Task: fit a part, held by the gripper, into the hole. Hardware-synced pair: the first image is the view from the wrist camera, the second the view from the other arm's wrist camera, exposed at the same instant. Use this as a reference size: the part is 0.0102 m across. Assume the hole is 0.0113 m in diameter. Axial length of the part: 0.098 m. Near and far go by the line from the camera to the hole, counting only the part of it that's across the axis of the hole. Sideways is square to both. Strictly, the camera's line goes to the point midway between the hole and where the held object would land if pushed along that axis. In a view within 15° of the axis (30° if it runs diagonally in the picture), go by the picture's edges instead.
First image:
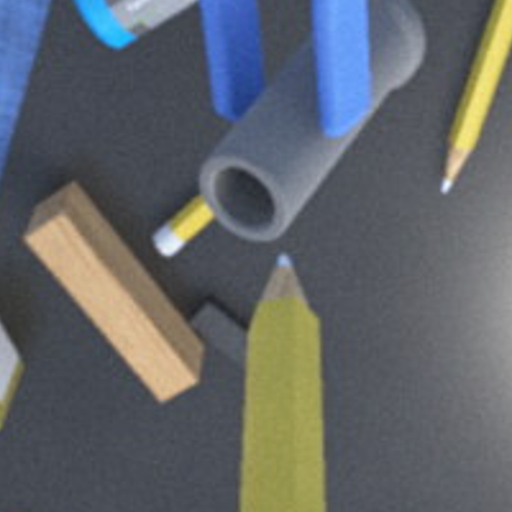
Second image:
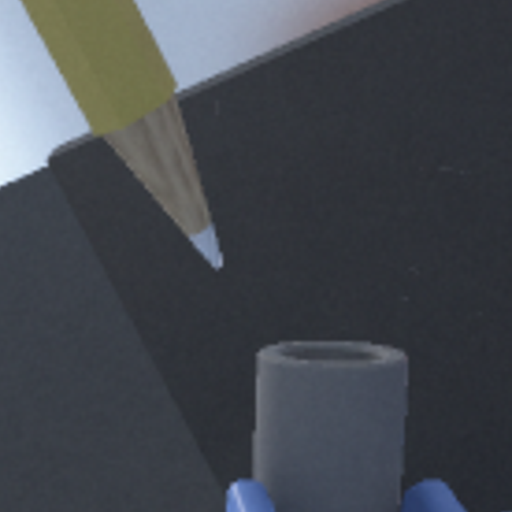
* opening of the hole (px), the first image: [242, 199]
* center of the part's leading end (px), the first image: [283, 257]
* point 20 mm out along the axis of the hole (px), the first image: [178, 279]
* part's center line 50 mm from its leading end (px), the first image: [282, 458]
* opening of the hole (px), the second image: [332, 352]
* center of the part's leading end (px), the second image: [219, 266]
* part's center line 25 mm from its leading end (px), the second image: [111, 64]
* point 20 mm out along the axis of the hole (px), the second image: [340, 169]
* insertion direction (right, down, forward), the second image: [0.02, 0.97, 0.23]
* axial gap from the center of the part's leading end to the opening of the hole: 9.7 mm
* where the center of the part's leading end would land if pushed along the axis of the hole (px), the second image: [216, 351]
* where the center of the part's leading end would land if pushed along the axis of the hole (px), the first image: [312, 218]
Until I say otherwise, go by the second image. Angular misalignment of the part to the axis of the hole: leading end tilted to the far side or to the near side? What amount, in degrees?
far side, 16 deg
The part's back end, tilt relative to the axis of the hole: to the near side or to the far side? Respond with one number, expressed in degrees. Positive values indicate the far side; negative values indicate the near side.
-16
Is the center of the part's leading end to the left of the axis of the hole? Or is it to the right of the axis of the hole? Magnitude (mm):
left, 12.6 mm
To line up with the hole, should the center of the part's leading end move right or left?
right
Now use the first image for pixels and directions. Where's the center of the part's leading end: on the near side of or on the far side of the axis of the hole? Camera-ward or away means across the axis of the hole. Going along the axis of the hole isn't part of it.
near side
